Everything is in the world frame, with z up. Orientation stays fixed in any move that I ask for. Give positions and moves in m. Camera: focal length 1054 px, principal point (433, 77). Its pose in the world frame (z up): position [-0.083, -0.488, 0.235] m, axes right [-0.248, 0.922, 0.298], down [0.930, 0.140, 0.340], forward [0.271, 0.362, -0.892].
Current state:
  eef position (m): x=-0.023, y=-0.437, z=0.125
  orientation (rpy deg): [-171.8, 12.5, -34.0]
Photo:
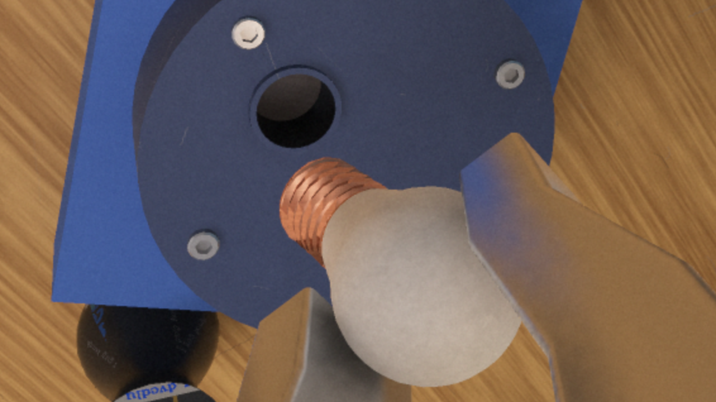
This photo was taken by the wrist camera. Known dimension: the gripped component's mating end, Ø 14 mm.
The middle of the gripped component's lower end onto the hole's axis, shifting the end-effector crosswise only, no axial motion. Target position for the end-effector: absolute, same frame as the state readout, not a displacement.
x=-0.019, y=-0.431, z=0.125
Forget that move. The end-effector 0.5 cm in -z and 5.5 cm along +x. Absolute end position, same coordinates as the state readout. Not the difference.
x=0.032, y=-0.437, z=0.120
